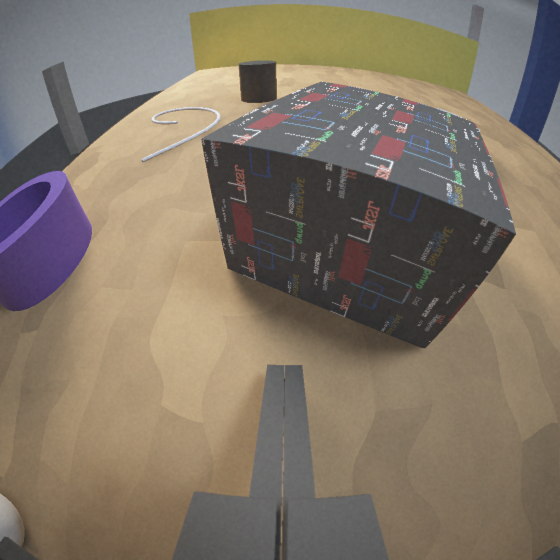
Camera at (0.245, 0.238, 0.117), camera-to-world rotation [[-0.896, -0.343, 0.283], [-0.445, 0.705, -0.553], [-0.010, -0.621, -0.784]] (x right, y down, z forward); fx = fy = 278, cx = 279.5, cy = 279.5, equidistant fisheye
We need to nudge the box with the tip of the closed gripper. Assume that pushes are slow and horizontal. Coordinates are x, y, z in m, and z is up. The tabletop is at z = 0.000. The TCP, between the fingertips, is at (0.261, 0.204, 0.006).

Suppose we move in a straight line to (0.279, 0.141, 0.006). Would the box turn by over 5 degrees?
Yes.
